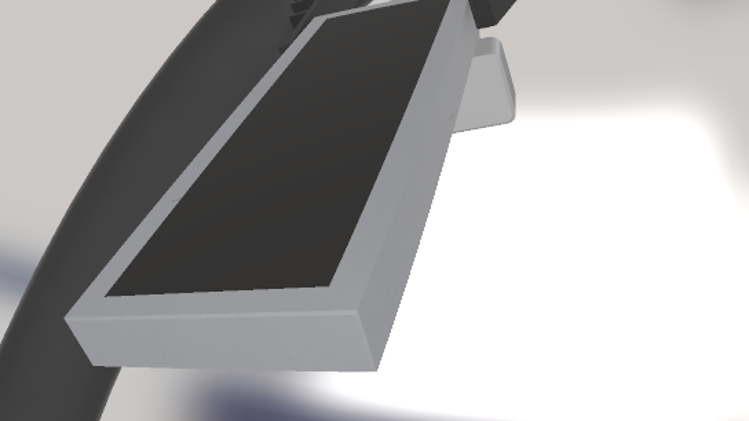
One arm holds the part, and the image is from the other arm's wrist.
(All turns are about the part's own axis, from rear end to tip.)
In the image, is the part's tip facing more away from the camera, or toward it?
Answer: Toward
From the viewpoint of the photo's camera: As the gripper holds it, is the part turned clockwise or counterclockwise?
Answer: Clockwise
